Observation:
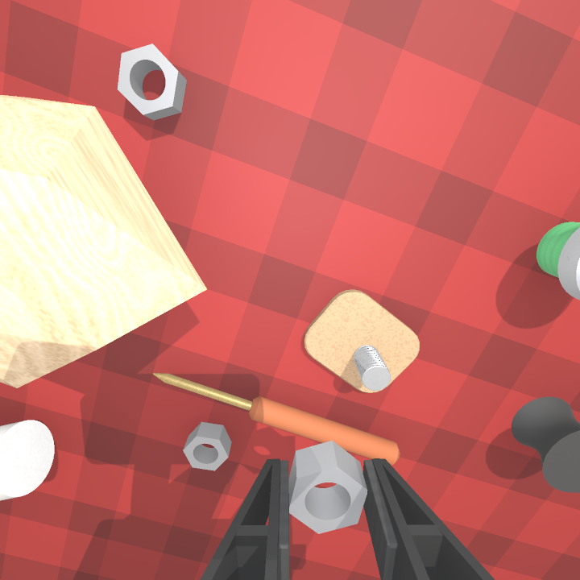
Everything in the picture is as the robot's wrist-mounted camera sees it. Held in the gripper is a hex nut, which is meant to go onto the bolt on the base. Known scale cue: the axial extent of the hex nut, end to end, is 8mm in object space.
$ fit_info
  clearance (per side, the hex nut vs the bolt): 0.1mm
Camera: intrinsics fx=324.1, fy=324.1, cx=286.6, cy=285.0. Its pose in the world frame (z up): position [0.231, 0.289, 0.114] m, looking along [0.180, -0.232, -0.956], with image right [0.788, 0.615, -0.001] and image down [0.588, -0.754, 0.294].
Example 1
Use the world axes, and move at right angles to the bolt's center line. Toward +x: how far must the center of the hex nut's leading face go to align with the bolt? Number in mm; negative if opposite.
13.2

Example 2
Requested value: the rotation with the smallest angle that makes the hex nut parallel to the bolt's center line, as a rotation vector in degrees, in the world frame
[3, 2, 0]

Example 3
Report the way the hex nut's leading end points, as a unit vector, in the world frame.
[0.04, -0.05, -1.00]

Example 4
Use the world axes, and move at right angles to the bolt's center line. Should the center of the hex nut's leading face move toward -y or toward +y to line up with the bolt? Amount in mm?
17.2 mm +y

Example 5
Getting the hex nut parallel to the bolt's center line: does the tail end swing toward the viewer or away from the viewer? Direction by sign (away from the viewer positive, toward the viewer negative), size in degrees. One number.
3.4

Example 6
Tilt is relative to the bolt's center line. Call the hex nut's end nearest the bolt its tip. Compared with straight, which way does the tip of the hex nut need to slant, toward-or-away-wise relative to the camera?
Toward the camera

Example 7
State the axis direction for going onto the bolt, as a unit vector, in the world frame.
[0.00, 0.00, -1.00]

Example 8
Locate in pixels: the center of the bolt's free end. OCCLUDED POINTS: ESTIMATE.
(376, 378)

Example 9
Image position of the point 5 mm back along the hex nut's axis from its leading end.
(325, 488)

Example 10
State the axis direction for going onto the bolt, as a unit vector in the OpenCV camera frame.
[0.00, -0.29, 0.96]

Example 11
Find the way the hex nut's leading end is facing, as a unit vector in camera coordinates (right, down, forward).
[0.00, -0.23, 0.97]

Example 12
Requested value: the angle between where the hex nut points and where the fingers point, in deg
3.6

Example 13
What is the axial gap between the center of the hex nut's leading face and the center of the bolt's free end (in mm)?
31.6

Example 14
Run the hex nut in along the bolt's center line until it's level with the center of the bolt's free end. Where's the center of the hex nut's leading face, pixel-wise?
(313, 392)
